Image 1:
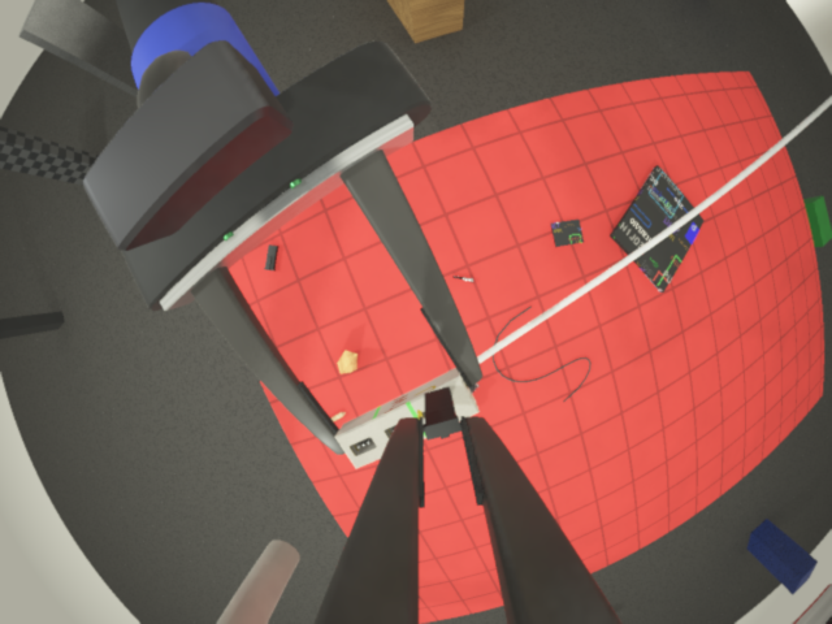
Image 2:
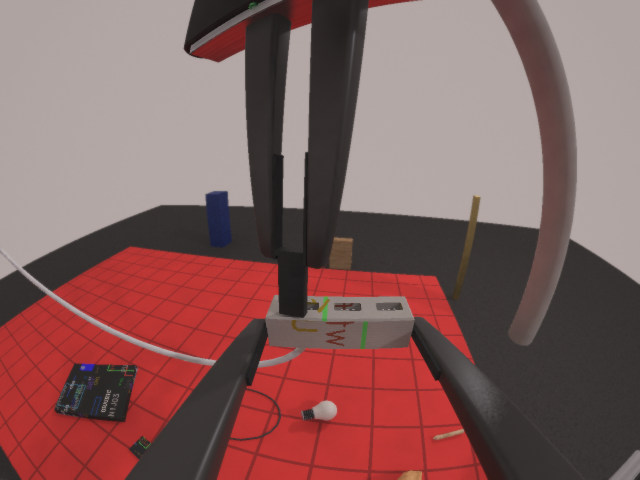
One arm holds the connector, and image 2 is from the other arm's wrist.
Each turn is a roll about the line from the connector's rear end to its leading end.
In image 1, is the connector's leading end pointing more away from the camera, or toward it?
Away
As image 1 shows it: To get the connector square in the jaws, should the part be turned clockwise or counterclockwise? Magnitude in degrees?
Clockwise, 17°
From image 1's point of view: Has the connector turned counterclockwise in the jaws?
Yes
